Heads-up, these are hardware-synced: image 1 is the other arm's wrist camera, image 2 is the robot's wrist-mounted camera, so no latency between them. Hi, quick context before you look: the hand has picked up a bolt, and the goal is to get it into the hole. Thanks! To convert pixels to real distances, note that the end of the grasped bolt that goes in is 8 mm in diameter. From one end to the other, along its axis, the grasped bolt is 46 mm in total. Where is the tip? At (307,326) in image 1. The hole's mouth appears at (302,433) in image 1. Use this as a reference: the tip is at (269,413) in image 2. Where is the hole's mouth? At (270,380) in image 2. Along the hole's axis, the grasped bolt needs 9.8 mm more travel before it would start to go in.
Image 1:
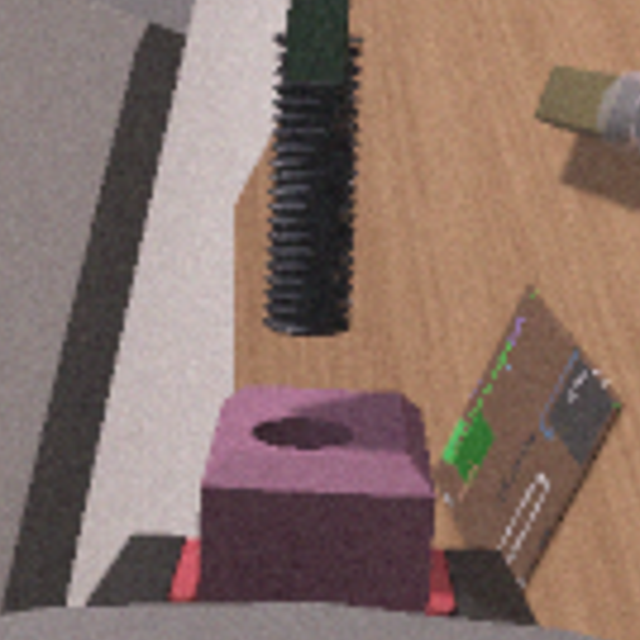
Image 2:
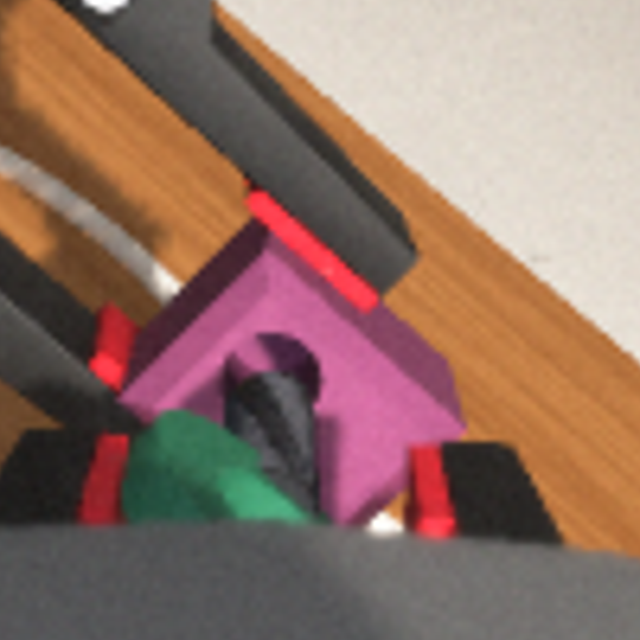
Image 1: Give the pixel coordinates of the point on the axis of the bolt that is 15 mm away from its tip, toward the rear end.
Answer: (314,157)
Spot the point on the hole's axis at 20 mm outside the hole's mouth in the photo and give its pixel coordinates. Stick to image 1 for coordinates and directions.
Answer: (312,212)
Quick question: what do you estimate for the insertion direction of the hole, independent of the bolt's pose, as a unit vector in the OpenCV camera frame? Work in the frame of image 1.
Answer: [-0.04, 0.99, 0.14]
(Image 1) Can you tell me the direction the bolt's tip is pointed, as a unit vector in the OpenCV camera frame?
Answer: [-0.04, 0.99, 0.14]
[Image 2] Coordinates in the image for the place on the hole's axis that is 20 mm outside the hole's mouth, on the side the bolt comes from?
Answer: (268,451)
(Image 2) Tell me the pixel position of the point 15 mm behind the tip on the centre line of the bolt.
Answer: (267,471)
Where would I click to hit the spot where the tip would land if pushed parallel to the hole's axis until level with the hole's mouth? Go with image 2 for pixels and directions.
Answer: (270,380)
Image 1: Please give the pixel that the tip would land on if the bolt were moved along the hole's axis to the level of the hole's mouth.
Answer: (302,433)
